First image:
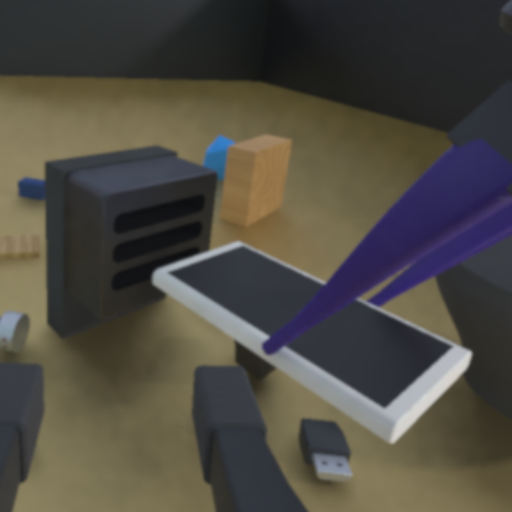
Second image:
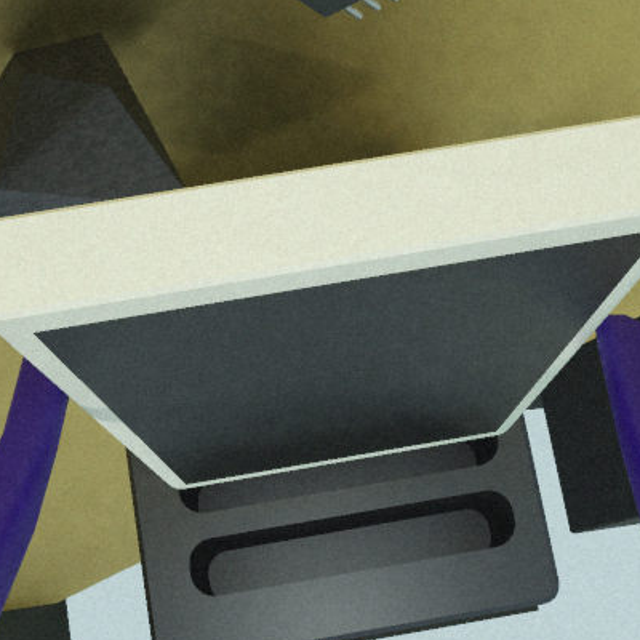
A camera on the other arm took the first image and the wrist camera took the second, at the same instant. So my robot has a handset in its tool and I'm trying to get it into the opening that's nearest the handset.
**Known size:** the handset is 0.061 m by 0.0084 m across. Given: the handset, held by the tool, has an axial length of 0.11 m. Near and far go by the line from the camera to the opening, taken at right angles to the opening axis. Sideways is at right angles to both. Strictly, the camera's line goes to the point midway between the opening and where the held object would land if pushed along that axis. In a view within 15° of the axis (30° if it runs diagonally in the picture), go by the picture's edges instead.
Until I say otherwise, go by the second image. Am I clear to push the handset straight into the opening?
Yes. It's lined up and straight, so guide it straight in.
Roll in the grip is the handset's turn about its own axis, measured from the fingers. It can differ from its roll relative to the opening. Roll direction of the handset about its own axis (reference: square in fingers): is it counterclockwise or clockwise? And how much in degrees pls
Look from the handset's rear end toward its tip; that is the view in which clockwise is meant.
10 degrees counterclockwise
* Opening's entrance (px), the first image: (160, 240)
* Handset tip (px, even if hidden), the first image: (199, 261)
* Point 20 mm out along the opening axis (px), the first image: (186, 255)
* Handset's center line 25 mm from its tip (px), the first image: (237, 283)
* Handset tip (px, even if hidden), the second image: (337, 438)
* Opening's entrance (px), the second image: (338, 461)
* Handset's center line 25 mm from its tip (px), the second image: (338, 411)
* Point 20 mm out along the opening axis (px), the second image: (339, 444)
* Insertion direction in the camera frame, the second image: [-0.01, 0.22, 0.98]
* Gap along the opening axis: 29.1 mm
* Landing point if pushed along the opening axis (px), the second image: (337, 463)
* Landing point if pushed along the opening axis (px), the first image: (161, 240)
